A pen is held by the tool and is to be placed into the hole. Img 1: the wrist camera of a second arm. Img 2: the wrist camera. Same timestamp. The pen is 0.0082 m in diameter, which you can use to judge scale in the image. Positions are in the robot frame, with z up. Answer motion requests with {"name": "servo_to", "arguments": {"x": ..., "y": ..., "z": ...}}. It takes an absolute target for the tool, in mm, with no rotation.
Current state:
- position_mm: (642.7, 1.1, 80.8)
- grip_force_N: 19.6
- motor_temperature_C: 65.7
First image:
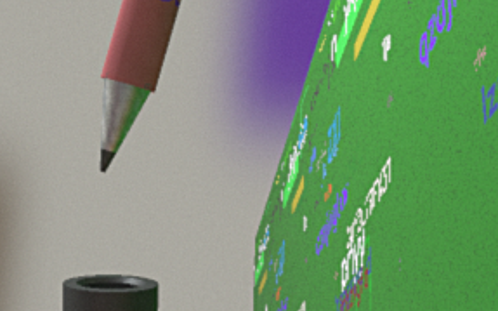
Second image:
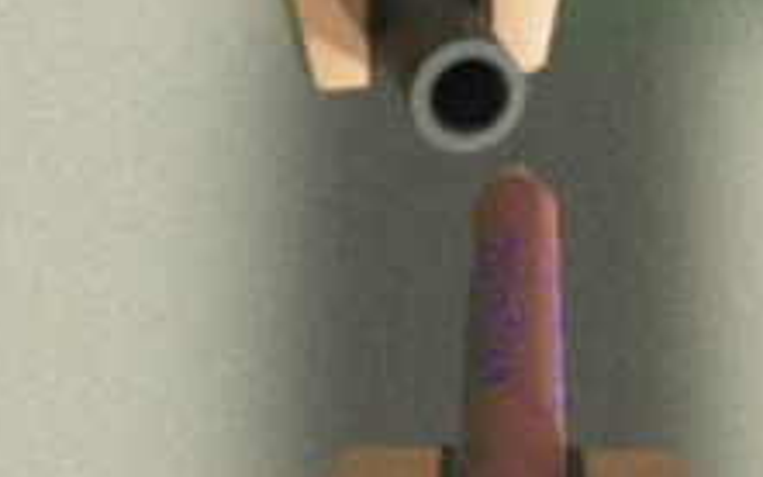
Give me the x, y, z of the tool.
(642.7, 1.1, 80.8)
